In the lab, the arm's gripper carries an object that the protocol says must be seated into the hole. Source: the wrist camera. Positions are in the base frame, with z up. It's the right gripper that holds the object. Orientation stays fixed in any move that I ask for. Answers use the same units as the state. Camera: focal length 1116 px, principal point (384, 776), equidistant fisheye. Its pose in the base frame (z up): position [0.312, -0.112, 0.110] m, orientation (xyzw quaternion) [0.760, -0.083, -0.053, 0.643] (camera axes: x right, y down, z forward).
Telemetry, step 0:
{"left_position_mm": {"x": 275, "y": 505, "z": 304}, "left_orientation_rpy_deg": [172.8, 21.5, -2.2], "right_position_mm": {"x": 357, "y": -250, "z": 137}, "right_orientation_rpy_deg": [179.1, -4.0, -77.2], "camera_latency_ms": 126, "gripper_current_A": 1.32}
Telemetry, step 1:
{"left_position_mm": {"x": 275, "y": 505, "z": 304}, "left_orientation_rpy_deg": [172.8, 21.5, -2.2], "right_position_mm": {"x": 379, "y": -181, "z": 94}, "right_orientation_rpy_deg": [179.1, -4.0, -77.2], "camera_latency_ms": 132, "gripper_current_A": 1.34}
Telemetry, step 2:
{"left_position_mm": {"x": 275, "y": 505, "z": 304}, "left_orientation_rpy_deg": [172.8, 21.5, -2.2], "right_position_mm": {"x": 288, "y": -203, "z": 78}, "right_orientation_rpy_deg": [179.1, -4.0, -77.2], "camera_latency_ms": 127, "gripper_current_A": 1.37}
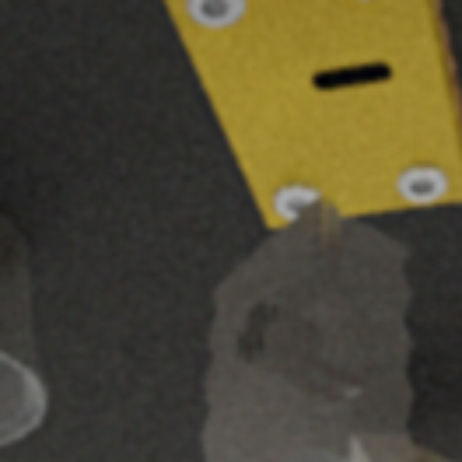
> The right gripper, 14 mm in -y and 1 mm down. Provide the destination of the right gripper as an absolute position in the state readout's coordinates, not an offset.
{"x": 288, "y": -217, "z": 77}
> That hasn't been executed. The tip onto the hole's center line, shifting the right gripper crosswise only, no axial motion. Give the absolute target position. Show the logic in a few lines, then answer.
Now at {"x": 288, "y": -203, "z": 78}
Move by {"x": 5, "y": 2, "z": 0}
x: 288 + 5 = 293
y: -203 + 2 = -201
z: 78 + 0 = 78
Answer: {"x": 293, "y": -201, "z": 78}
